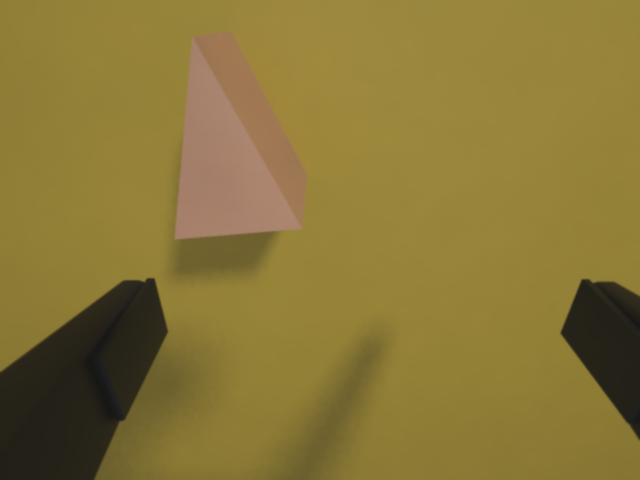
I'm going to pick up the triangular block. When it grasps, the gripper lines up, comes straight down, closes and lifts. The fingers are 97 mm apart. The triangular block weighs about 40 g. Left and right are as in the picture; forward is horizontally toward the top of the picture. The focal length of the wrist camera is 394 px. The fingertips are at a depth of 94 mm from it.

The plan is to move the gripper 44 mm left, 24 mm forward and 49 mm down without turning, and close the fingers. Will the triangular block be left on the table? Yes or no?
No

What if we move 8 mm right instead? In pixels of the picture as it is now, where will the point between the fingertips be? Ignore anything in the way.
(399, 306)

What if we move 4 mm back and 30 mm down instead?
(355, 254)

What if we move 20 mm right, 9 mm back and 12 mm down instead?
(430, 306)

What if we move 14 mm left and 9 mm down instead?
(306, 283)

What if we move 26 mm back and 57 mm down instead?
(348, 266)

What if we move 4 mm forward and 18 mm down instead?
(359, 250)
